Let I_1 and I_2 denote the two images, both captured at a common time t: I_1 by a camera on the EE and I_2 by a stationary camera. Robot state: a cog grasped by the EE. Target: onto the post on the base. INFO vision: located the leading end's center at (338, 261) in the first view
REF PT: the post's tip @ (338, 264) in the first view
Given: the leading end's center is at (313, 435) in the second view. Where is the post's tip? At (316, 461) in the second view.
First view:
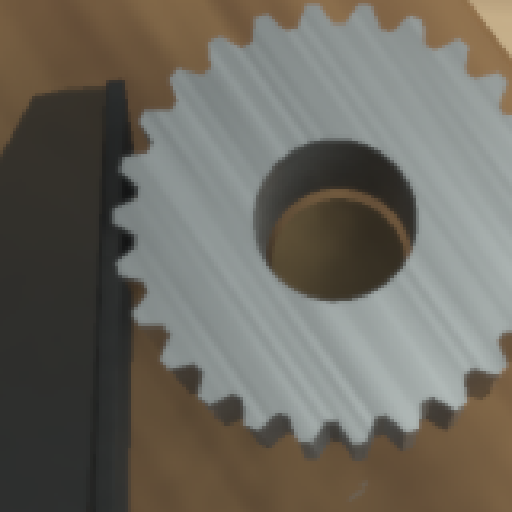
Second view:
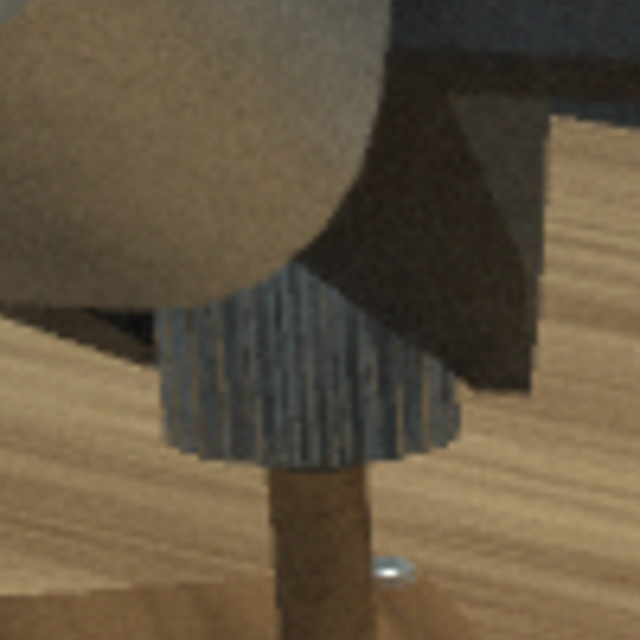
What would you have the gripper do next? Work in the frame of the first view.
It's lined up and straight, so slide it straight on.
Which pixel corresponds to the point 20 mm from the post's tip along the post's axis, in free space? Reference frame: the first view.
(335, 212)
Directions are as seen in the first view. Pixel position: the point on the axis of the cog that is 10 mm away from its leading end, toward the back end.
(336, 236)
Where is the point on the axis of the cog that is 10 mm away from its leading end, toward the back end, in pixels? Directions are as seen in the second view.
(304, 311)
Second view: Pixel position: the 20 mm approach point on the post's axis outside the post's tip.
(298, 211)
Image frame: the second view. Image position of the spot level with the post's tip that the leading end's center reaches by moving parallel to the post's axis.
(315, 462)
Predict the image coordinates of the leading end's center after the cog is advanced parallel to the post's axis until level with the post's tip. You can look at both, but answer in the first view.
(338, 266)
